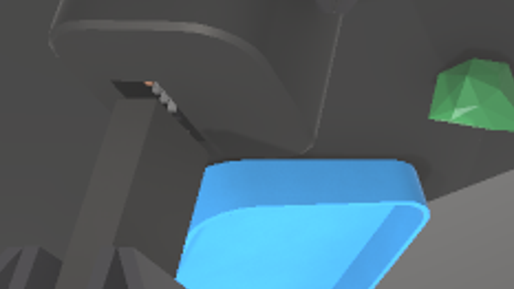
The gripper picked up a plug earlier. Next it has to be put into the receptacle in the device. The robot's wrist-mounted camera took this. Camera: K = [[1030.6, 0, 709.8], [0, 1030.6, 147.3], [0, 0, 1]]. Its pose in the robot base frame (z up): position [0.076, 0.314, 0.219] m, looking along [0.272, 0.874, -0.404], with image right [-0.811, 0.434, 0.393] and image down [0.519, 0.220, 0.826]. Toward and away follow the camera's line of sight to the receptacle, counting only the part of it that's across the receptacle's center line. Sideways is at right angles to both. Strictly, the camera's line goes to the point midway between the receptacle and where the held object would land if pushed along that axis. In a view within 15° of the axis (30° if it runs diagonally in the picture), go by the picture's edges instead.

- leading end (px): (165, 125)
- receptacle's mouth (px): (160, 112)
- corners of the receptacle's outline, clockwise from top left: (109, 80), (156, 81), (206, 141), (164, 140)
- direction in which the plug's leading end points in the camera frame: [0.01, -0.88, 0.48]
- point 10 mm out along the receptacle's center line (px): (136, 190)
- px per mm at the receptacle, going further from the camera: 3.9
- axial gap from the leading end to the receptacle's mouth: 1 mm
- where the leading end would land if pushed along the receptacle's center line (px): (167, 120)
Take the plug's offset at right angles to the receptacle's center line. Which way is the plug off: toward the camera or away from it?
Away from the camera, 2 mm.
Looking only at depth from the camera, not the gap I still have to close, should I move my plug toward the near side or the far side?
Toward the near side.
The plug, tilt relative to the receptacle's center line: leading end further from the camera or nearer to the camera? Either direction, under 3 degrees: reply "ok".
ok
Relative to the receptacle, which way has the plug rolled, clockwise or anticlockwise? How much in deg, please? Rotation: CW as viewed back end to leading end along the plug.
2 degrees anticlockwise
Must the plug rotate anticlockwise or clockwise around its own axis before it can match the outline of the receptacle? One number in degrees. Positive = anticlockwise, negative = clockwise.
-2
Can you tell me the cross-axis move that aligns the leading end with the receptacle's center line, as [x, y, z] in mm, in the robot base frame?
[-0.9, -1.6, -0.1]
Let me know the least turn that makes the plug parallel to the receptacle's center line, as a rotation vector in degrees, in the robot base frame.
[0, 0, 0]
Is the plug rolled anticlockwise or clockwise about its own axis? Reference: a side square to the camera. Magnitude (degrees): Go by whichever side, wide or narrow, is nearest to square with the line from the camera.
32 degrees anticlockwise
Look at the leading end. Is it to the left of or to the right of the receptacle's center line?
right
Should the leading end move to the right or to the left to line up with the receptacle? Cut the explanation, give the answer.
left
